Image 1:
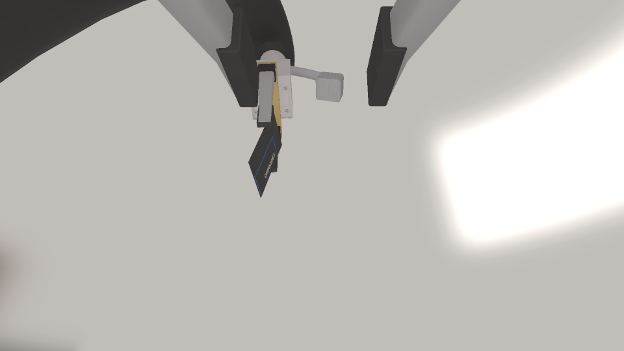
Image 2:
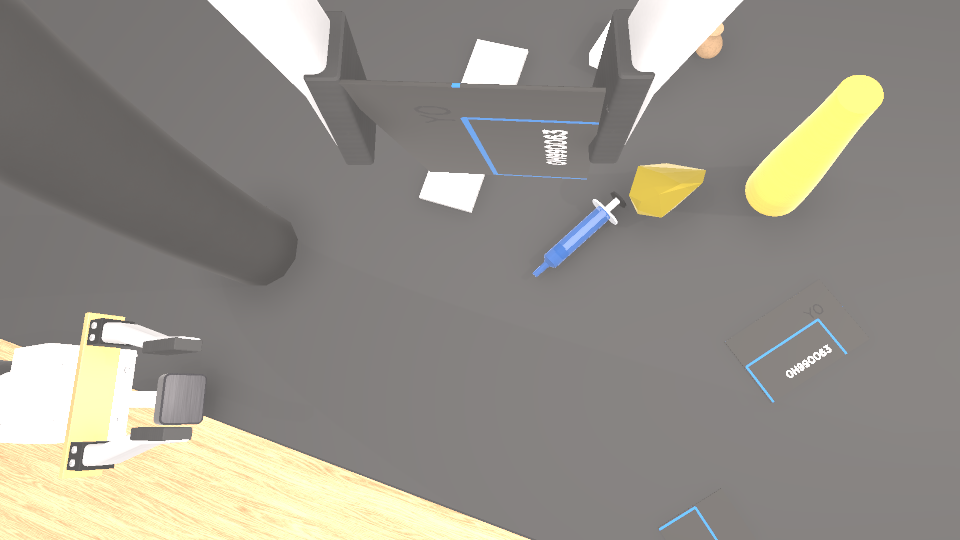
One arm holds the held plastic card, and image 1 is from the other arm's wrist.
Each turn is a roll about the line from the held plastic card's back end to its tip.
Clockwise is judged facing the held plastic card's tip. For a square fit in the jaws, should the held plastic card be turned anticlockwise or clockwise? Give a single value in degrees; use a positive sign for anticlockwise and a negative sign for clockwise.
-5
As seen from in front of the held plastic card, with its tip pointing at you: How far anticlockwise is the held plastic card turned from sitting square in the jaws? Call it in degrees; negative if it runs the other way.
+5
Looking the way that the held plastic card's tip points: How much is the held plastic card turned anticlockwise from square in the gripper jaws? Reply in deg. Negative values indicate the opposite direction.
-5
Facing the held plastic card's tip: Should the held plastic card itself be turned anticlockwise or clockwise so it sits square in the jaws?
Clockwise
